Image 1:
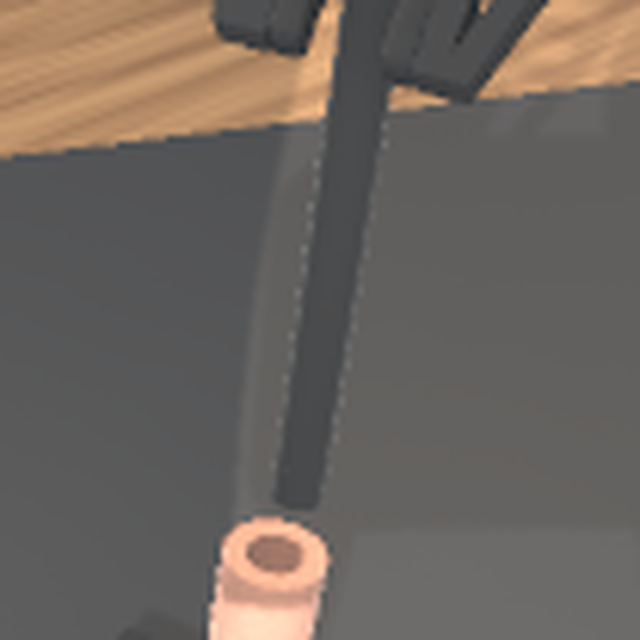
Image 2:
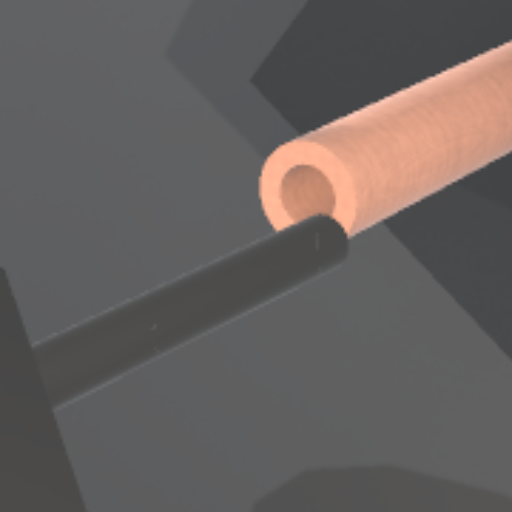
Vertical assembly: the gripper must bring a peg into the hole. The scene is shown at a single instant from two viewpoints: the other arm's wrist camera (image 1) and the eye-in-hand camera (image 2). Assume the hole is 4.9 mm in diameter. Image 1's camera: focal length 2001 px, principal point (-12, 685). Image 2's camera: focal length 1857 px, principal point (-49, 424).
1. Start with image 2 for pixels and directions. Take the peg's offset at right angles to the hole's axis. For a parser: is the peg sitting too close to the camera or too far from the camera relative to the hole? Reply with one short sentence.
It is too close to the camera.
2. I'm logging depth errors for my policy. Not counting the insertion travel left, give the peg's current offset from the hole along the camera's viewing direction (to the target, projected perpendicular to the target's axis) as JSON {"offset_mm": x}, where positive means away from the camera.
{"offset_mm": -2}
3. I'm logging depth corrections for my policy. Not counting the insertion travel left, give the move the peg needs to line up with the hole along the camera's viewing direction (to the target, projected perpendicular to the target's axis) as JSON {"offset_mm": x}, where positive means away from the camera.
{"offset_mm": 2}
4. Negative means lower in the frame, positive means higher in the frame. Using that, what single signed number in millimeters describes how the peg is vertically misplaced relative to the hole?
-4 mm
